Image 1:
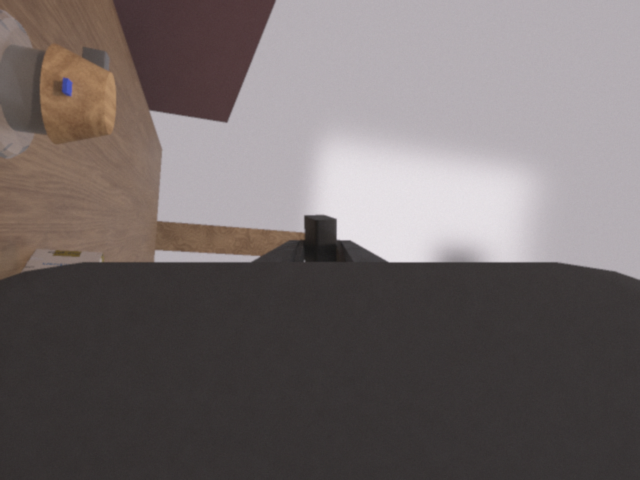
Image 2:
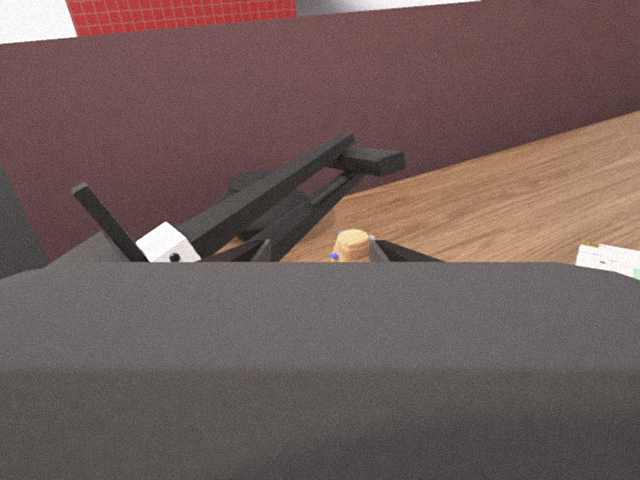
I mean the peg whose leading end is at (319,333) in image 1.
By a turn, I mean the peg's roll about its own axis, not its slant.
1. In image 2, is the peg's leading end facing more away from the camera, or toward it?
Toward
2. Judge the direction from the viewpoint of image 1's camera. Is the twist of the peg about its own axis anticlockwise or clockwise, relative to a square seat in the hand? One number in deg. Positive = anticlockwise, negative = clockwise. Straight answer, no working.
18
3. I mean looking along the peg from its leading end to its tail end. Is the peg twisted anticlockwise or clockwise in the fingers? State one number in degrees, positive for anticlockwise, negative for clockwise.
-18
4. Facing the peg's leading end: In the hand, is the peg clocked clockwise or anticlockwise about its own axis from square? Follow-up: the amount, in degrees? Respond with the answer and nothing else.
18° clockwise
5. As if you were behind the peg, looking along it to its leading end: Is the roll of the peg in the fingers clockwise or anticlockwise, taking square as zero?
Anticlockwise
